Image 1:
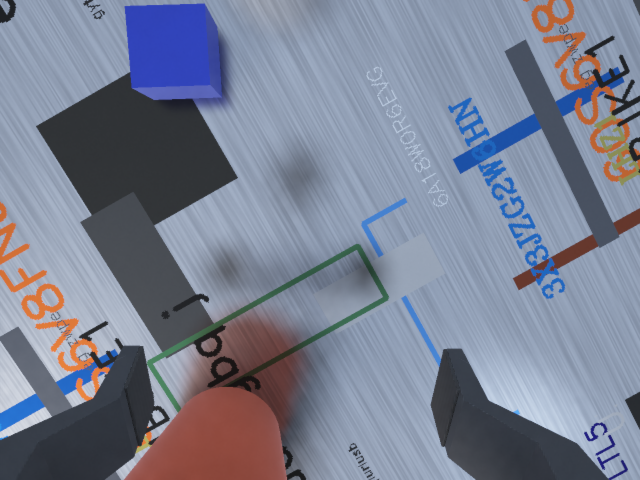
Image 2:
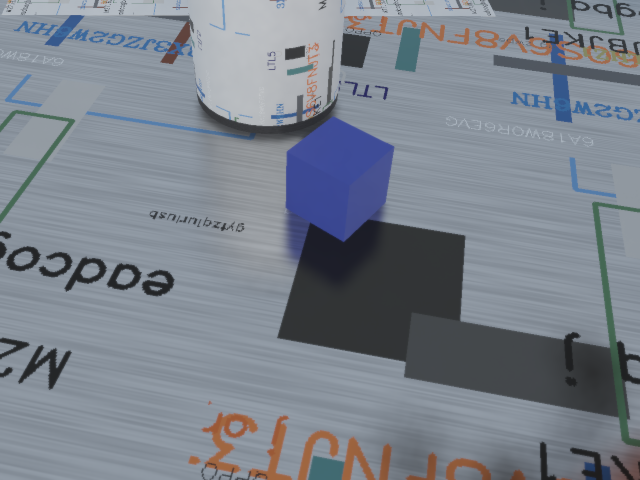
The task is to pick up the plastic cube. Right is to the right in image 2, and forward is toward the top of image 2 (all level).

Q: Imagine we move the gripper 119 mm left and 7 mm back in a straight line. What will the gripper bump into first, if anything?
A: Nothing
